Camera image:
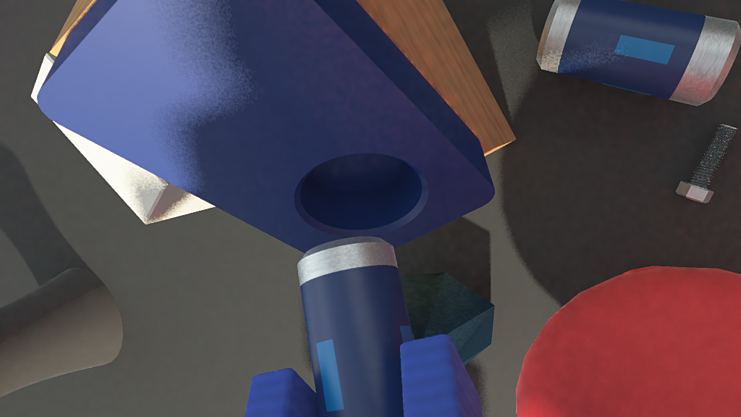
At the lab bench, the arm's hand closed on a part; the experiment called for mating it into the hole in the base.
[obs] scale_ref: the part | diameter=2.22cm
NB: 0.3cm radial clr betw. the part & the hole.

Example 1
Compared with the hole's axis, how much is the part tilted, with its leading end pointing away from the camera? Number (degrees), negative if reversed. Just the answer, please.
-18
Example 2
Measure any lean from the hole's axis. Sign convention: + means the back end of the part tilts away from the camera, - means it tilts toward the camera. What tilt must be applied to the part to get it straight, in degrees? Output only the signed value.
-18
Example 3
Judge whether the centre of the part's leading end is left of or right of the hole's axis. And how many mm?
5 mm left
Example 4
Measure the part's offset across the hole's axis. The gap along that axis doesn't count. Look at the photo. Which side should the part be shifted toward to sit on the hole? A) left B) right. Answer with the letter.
B
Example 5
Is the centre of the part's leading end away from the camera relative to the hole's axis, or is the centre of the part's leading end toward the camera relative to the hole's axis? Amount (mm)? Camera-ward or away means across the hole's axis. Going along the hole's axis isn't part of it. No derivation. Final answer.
7 mm away
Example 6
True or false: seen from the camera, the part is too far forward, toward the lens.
False
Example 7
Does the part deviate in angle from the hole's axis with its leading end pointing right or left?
left
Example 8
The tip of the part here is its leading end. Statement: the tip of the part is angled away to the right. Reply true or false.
false
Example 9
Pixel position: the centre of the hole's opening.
(361, 199)
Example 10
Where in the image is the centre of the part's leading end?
(344, 249)
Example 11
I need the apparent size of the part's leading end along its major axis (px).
79
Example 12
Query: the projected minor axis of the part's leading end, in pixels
19
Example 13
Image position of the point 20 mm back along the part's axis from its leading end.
(360, 337)
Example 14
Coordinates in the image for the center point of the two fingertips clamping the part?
(368, 385)
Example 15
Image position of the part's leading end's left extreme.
(305, 256)
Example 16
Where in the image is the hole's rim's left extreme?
(300, 204)
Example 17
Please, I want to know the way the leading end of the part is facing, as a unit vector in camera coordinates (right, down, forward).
[-0.19, -0.93, 0.31]
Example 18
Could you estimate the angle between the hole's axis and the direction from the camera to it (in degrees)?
52
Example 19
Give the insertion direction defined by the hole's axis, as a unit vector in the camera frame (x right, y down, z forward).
[-0.08, -0.80, 0.60]
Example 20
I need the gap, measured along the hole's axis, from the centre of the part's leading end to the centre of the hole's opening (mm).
9
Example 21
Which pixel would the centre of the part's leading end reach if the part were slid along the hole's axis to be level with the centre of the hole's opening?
(342, 218)
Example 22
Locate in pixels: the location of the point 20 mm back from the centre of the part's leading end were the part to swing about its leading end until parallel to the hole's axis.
(349, 332)
